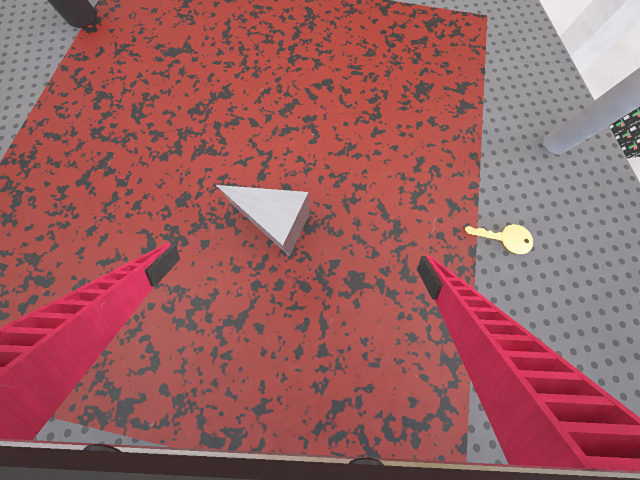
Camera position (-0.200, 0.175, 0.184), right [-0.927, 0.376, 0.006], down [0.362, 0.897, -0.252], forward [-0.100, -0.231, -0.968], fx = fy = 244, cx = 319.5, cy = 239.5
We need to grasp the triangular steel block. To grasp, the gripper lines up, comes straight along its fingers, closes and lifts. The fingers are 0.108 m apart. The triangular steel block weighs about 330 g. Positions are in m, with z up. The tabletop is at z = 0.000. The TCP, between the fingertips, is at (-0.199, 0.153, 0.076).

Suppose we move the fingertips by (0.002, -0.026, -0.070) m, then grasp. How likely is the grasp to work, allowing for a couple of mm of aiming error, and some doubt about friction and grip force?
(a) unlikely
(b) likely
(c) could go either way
c

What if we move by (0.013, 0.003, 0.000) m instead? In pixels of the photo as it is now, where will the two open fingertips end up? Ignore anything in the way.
(150, 269) and (395, 280)

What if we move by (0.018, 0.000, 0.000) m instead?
(137, 267) and (381, 278)

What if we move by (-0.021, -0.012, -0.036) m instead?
(240, 233) and (416, 241)

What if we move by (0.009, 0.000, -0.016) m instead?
(179, 264) and (391, 274)

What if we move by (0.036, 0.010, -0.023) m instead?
(139, 304) and (347, 314)

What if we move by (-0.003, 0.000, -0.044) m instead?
(222, 264) and (394, 272)

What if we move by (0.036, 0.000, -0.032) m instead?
(147, 286) and (339, 295)
